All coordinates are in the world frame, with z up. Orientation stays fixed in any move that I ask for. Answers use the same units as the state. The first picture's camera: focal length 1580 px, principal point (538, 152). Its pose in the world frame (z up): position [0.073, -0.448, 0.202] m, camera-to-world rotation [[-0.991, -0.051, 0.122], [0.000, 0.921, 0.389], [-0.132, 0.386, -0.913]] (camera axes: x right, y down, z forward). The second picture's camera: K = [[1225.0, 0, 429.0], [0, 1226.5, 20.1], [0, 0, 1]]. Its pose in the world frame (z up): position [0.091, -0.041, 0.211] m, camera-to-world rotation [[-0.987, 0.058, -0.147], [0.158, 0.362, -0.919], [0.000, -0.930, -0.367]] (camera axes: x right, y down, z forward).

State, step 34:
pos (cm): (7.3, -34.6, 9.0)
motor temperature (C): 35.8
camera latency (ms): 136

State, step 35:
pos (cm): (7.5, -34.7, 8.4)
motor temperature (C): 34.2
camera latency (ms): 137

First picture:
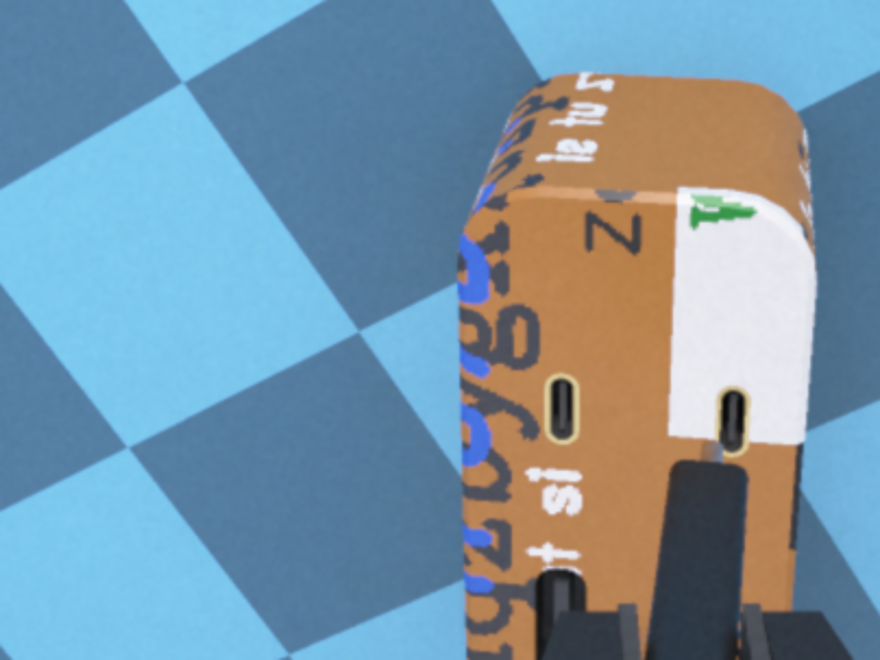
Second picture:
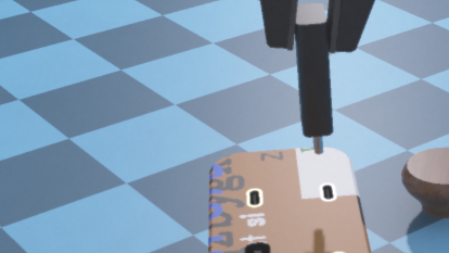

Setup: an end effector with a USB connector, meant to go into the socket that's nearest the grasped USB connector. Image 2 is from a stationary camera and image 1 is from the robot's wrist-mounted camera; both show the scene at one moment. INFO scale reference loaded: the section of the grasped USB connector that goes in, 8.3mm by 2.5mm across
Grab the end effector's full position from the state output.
(7.5, -34.7, 8.4)
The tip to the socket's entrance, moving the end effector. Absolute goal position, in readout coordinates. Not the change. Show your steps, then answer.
Now at (7.5, -34.7, 8.4)
Move by (-0.2, 0.2, -1.3)
x: 7.5 - 0.2 = 7.3
y: -34.7 + 0.2 = -34.5
z: 8.4 - 1.3 = 7.1
So: (7.3, -34.5, 7.1)
